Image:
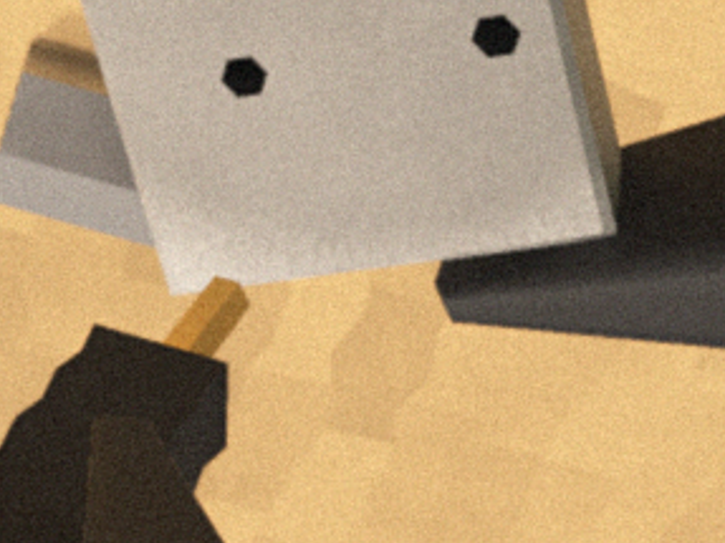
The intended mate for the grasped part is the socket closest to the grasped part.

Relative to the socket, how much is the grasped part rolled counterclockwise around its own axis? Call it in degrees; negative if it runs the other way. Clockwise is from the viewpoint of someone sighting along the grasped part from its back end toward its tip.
-17
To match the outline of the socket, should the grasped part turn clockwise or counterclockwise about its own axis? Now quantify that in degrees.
Counterclockwise, 17°
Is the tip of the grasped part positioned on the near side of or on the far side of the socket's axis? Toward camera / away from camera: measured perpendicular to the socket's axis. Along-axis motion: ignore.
Near side
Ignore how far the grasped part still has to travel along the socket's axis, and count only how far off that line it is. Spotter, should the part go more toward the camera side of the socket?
No
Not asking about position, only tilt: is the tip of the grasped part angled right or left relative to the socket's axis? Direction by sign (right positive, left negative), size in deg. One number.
11
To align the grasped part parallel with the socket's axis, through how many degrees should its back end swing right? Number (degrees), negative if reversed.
11
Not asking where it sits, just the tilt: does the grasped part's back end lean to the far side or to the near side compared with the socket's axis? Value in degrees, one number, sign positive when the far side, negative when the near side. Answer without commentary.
6
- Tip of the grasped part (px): (227, 297)
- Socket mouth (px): (244, 77)
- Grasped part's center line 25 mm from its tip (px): (53, 524)
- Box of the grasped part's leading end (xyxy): [204, 275, 250, 318]
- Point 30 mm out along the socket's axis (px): (167, 260)
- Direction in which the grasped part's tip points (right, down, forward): [0.42, -0.36, 0.83]
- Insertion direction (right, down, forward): [0.21, -0.35, 0.91]
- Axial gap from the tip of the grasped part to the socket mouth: 35.9 mm
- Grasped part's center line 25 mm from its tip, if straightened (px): (144, 529)
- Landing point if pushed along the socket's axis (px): (308, 69)
